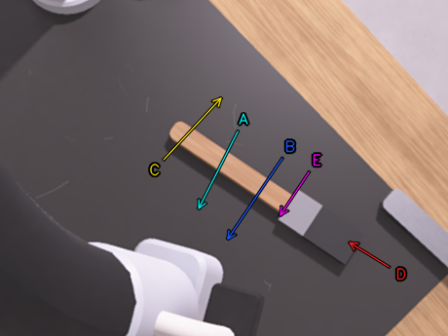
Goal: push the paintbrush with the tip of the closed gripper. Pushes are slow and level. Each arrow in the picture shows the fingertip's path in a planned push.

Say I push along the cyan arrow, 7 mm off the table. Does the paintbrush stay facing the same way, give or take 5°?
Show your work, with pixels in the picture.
The push goes from [238, 130] to [198, 208].
In the picture, it goes mostly down.
The center of mass is at [275, 196].
The push's line passes left of the center of mass.
Pushing down, left of the center of mass, turns it counterclockwise.
Answer: No
